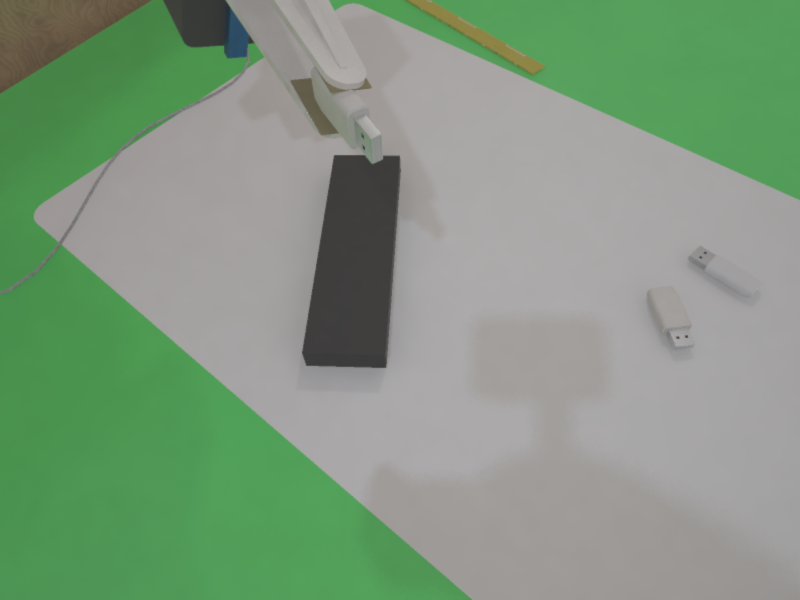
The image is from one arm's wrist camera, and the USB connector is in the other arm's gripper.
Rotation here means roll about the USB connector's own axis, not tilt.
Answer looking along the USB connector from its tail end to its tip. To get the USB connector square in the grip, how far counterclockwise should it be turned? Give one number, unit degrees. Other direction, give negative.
+14.9
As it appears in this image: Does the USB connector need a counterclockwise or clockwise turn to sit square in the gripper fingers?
Clockwise
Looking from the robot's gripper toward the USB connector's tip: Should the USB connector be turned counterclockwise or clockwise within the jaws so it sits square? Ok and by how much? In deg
Counterclockwise, 14.9°
